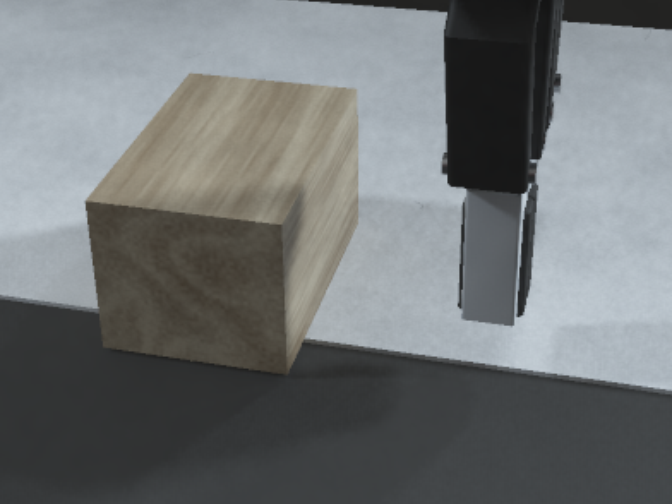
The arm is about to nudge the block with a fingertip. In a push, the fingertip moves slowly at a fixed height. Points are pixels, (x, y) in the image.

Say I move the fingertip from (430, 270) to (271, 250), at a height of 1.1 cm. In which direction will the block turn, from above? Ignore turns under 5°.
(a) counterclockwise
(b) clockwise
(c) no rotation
c

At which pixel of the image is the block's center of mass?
(235, 213)
